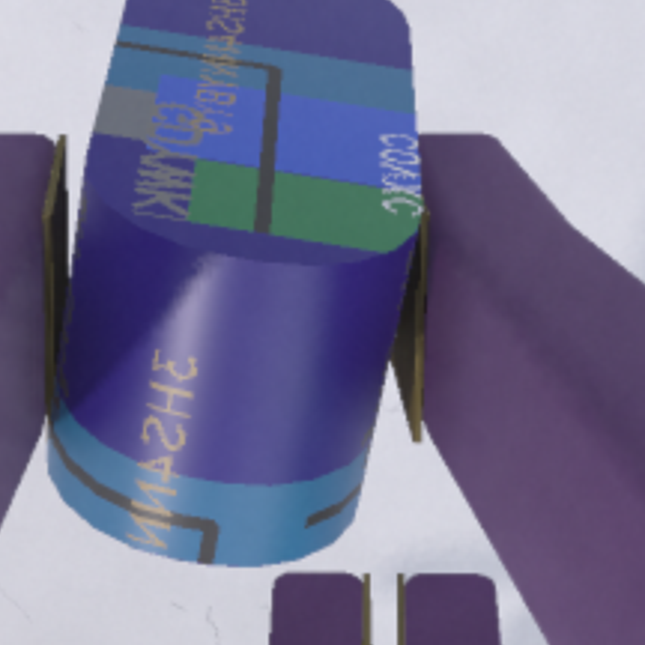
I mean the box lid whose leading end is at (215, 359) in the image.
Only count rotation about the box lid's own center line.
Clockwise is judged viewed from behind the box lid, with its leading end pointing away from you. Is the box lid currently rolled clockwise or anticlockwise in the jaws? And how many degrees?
4° clockwise
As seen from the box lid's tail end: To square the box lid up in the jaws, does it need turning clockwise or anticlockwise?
Anticlockwise
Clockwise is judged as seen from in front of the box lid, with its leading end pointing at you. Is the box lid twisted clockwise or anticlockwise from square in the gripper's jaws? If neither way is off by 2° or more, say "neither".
Anticlockwise
